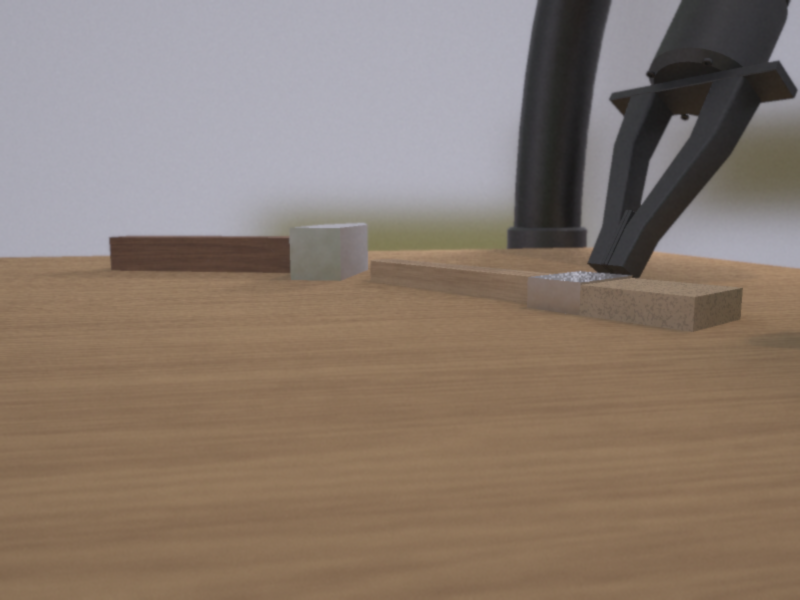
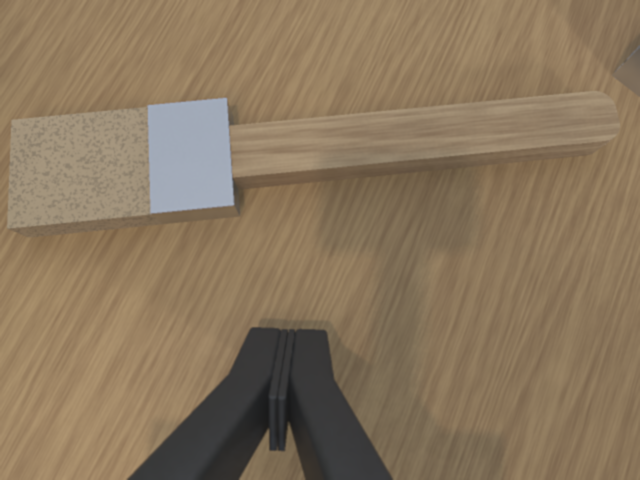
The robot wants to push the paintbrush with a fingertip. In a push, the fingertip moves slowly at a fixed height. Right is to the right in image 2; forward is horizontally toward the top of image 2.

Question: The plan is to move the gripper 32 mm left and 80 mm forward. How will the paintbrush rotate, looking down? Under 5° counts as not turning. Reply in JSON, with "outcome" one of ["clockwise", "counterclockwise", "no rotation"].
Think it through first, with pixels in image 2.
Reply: The push goes from [288, 351] to [196, 107].
In image 2, it goes mostly up.
The center of mass is at [267, 155].
The push's line passes left of the center of mass.
Pushing up, left of the center of mass, turns it clockwise.
Answer: {"outcome": "clockwise"}
